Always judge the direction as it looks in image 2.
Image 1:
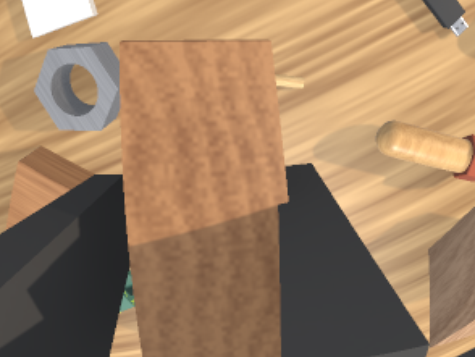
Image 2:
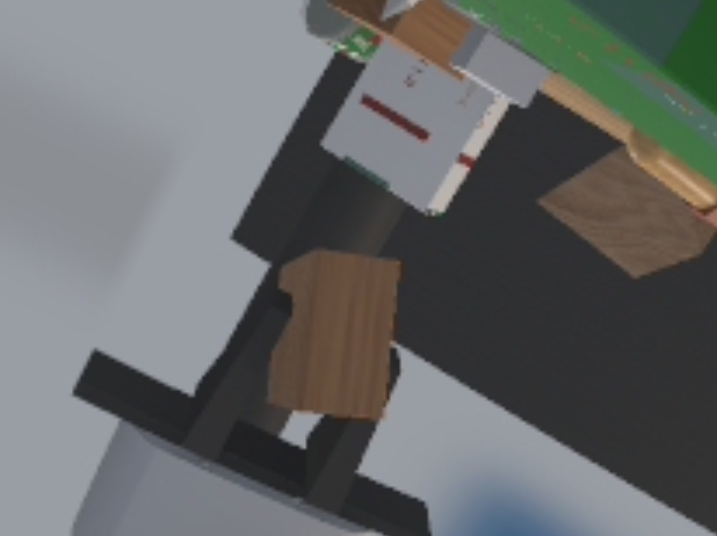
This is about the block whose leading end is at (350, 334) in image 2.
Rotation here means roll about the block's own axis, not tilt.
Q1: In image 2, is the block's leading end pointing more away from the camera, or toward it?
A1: toward
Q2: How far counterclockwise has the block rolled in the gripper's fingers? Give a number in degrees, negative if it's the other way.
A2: +19
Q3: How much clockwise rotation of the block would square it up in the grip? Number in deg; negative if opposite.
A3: +19
